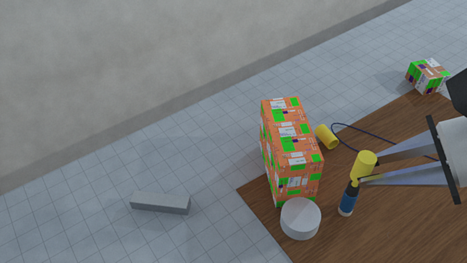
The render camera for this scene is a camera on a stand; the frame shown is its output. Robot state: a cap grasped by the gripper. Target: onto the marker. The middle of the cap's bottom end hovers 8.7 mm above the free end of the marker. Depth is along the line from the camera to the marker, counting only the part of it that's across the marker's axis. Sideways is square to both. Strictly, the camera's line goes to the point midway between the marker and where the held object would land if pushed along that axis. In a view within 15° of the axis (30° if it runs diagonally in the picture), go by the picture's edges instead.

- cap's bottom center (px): (358, 176)
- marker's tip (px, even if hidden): (356, 179)
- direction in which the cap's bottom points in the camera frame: [-0.01, 0.69, 0.72]
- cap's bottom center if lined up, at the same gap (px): (358, 174)
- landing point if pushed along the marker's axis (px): (357, 181)
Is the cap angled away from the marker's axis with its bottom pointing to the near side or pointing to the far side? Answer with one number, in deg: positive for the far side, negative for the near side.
-1
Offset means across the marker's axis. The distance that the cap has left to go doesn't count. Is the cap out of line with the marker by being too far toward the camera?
Yes
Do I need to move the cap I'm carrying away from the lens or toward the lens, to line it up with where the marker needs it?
I need to move it away from the lens.
